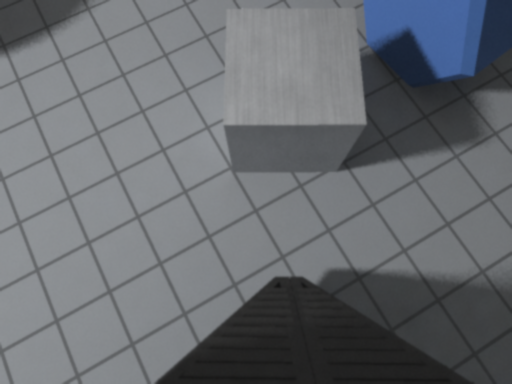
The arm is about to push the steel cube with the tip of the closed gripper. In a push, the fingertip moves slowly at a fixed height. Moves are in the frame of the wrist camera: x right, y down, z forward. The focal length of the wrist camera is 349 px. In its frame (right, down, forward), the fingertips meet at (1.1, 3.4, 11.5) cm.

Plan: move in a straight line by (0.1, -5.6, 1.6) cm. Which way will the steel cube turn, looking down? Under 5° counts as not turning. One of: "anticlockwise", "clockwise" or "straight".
straight

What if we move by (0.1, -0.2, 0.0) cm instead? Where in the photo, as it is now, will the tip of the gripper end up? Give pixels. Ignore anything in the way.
(290, 289)

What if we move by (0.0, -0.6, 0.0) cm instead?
(288, 277)

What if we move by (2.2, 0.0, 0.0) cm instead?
(355, 295)
